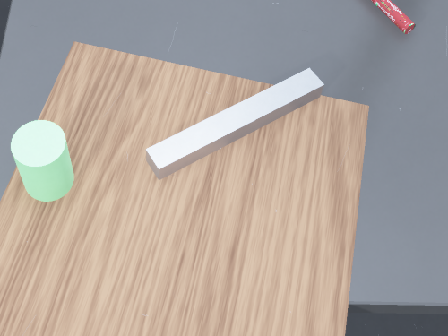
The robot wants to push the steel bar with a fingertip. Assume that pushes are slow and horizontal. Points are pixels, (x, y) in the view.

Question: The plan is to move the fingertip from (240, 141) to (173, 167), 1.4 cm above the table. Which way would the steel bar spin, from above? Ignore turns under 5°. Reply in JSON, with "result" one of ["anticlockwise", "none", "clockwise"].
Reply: {"result": "none"}
